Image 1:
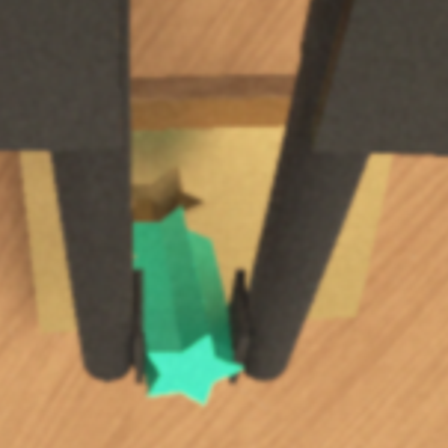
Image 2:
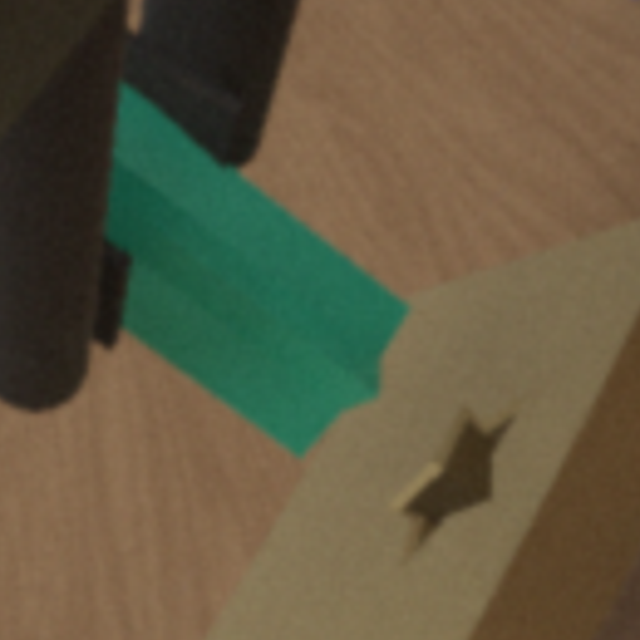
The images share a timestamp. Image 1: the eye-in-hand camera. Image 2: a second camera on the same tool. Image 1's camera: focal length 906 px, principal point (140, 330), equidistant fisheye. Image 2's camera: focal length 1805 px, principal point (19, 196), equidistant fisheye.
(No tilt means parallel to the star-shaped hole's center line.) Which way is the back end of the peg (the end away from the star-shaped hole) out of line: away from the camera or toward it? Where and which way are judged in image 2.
Toward it

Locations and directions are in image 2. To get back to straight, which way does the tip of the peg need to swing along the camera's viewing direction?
Toward the camera

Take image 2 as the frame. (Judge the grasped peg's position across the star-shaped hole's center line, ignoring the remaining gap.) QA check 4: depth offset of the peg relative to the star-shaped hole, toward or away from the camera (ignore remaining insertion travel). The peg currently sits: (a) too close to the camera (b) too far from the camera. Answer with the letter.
a
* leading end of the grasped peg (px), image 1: (166, 241)
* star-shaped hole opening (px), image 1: (160, 206)
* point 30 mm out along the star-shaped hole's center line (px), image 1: (173, 301)
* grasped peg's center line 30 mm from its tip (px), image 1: (185, 342)
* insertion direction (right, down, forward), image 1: [-0.07, -0.73, 0.68]
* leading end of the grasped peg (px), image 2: (347, 378)
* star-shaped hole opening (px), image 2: (453, 474)
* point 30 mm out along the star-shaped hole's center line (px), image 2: (221, 301)
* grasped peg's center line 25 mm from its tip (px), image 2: (145, 225)
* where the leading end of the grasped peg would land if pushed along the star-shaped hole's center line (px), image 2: (472, 471)
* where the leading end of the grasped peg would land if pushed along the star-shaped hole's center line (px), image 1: (160, 193)
